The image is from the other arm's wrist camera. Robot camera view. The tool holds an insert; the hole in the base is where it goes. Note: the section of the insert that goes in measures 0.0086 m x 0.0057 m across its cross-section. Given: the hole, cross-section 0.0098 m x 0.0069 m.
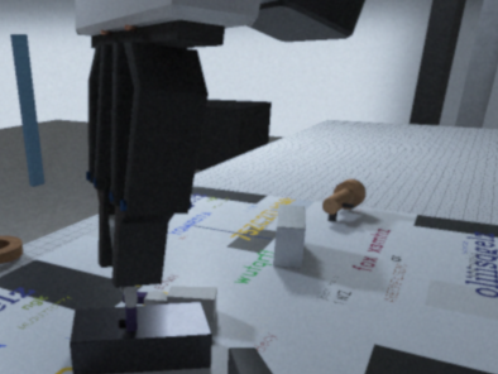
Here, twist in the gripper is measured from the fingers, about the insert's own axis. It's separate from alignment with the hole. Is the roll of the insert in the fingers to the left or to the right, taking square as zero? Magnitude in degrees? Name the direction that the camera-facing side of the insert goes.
Unclear from this view: probably between 20° left and 16° right. I'd look again from closer, or from another side.

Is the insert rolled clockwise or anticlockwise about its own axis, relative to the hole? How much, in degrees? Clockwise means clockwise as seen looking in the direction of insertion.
Hard to tell from this view: somewhere between 9° clockwise and 27° anticlockwise. A closer look or another angle would help.

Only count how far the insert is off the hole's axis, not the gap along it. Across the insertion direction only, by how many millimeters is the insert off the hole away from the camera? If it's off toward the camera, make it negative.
-4 mm

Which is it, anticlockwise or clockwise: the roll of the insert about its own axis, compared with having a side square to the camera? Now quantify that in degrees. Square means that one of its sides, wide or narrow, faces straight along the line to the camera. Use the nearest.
Unclear from this view: somewhere between 24° clockwise and 12° anticlockwise. I'd look again from closer, or from another side.

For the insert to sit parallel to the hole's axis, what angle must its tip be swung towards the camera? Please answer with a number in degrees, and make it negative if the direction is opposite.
1

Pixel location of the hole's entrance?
[125, 323]

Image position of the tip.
[131, 327]

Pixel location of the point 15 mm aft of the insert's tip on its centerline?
[130, 301]

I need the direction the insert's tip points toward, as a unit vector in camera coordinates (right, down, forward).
[0.01, 0.90, 0.43]

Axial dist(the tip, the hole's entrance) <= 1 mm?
yes

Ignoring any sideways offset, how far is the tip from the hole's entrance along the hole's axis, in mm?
0 mm

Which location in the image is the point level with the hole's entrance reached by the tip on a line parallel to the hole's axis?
[131, 327]
